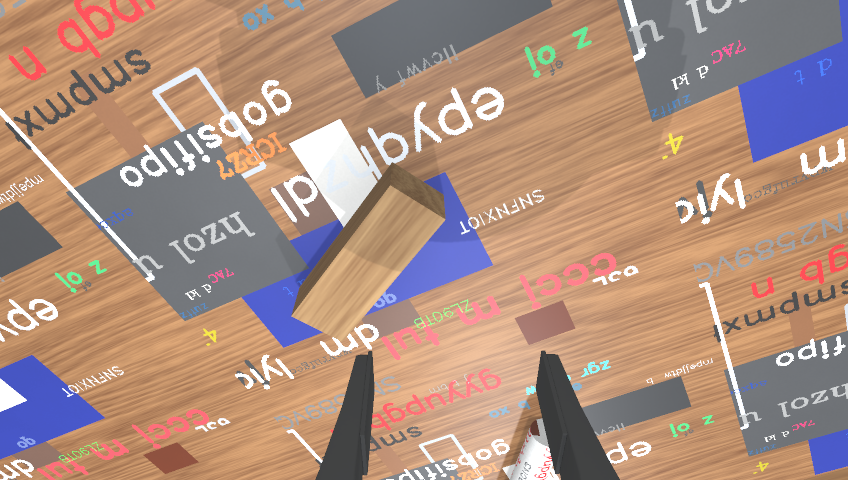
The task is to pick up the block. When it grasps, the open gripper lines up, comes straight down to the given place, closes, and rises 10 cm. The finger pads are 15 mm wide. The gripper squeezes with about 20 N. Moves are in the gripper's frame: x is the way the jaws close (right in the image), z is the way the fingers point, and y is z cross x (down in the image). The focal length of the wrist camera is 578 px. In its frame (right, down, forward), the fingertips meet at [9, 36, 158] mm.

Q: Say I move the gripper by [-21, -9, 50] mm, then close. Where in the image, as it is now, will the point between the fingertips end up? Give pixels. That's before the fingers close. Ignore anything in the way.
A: [386, 244]

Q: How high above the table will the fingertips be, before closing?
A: 20 mm

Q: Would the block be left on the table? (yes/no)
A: yes
